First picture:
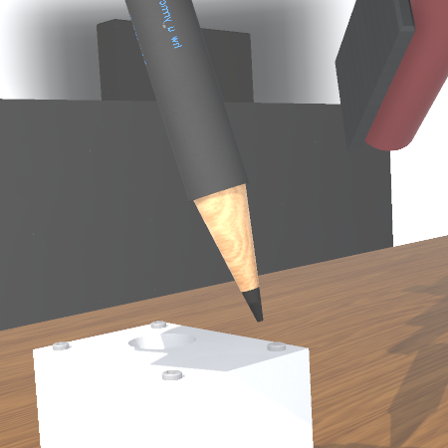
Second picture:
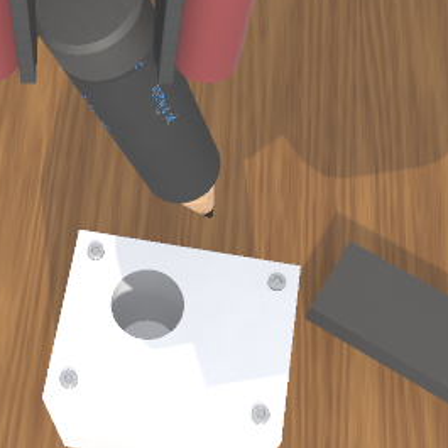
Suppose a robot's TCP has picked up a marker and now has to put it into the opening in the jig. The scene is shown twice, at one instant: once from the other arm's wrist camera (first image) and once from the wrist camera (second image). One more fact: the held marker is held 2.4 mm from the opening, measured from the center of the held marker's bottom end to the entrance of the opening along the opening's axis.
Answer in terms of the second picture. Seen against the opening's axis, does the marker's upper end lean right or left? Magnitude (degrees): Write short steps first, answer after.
Bottom at (209, 214)
50 mm back along its center line: (169, 146)
If it were straight, that would be at (224, 119)
The difference has a component of 52.3 px left
At about 4.8 px/mm, that's 52.3 / 4.8 = 10.9 mm
Its upper end leans asin(10.9 / 50) = 13° that way, so its bottom points right
Answer: left, 13°
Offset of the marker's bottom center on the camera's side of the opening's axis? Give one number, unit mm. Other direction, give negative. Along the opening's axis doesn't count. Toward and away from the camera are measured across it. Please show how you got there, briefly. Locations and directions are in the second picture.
The second picture: bottom at (209, 214), opening at (147, 304)
The first picture: bottom at (260, 321), opening at (162, 341)
Let g be the gap along the axis, d the offset away from the second picture's camera, and s the offset to the right in the second picture
s ≈ 13.6 mm
In the second picture it looks 23.2 mm out along the axis: 0.31 g + 0.95 d - 0.09 s = 23.2
In the first picture it looks 3.8 mm out along the axis: 0.98 g + 0.15 d - 0.16 s = 3.8
Solving: g = 2.3 mm, d = 25.0 mm
Answer: -25.0
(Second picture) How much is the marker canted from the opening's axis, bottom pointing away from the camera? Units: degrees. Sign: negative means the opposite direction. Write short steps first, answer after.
Bottom at (209, 214)
50 mm back along its center line: (169, 146)
If it were straight, that would be at (224, 119)
The difference has a component of 27.9 px closer to the camera
At about 4.2 px/mm, that's 27.9 / 4.2 = 6.6 mm
Its upper end leans asin(6.6 / 50) = 8° that way, so its bottom points farther from the camera
Answer: 8
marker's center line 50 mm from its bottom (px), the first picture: (205, 149)
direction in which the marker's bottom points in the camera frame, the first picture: [0.31, 0.95, 0.02]
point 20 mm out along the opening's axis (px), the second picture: (147, 277)
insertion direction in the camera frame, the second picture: [0.05, 0.42, 0.91]
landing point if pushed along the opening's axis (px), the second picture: (208, 218)
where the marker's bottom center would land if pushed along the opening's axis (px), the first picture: (260, 329)
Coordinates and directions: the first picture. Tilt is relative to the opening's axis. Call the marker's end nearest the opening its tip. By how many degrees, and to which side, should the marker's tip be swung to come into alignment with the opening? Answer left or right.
14 degrees, left
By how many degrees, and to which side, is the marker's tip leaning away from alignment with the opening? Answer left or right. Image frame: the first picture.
14 degrees, right
